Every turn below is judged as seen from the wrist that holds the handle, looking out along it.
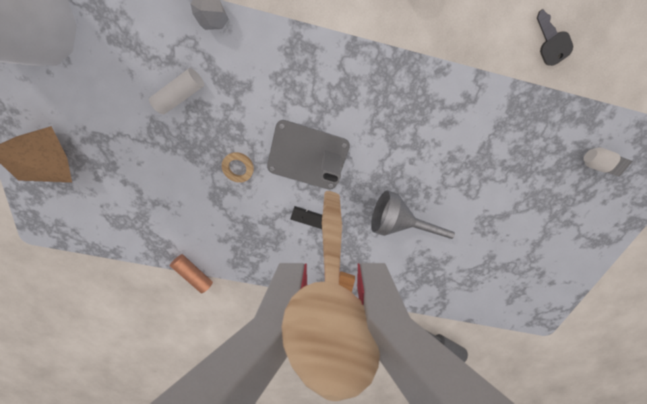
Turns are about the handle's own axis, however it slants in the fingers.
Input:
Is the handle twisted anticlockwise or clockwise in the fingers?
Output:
clockwise
